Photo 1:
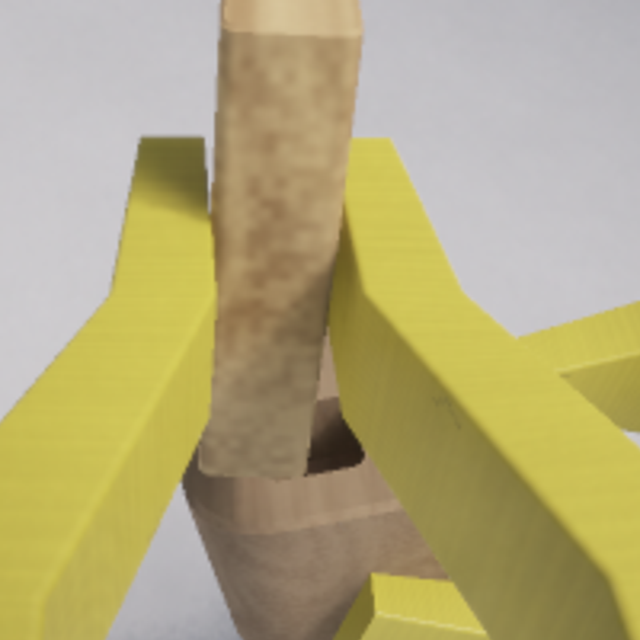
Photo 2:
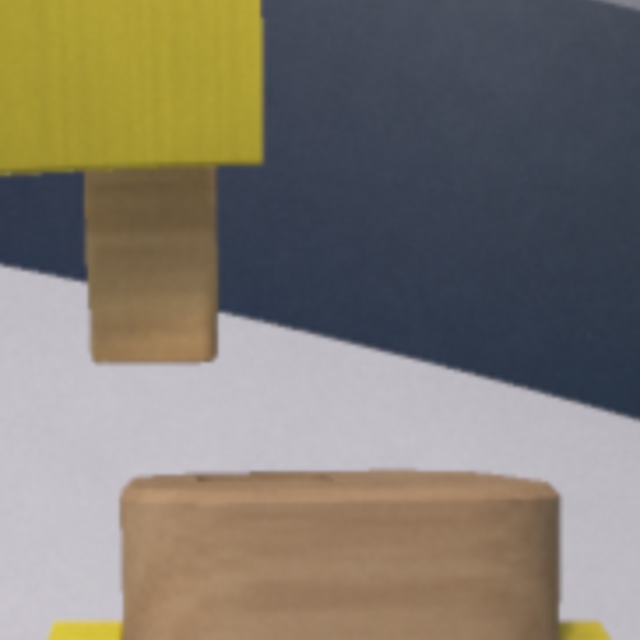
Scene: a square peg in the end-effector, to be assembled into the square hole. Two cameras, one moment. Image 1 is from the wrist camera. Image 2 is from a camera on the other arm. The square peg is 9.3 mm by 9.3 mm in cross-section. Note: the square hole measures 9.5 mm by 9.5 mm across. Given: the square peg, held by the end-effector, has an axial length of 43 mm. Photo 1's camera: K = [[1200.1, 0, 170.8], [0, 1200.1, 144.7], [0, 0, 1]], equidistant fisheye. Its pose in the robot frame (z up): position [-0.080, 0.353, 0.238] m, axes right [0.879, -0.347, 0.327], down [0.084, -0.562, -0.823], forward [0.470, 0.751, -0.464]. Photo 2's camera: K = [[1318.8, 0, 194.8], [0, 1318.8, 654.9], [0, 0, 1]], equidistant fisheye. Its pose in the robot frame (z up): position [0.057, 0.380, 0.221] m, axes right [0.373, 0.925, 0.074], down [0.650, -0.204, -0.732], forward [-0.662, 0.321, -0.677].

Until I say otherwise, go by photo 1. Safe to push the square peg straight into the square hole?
Not yet. Swing the square peg's back end 15° left and 2° farther from the camera, pivoting on its tip. Twist it 4° counterclockwise, as seen from its back end. Shift the square peg 5.3 mm right and 6.9 mm farther from the camera. Then slide it straight in.

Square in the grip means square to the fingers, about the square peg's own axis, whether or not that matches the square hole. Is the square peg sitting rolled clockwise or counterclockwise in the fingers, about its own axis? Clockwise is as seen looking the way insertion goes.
clockwise
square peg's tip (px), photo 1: (252, 439)
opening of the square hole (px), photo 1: (311, 437)
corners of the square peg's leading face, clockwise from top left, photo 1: (201, 398), (303, 403), (306, 481), (197, 477)
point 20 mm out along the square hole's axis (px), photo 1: (274, 288)
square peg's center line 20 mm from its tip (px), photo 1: (268, 266)
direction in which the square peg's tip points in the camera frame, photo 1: [-0.02, 0.82, 0.57]
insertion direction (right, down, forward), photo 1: [0.24, 0.80, 0.54]
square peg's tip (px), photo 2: (156, 351)
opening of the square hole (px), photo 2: (262, 477)
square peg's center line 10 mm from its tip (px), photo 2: (153, 221)
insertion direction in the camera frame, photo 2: [0.02, 0.98, 0.17]
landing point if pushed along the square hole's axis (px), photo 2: (159, 477)
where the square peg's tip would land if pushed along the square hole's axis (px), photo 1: (272, 504)
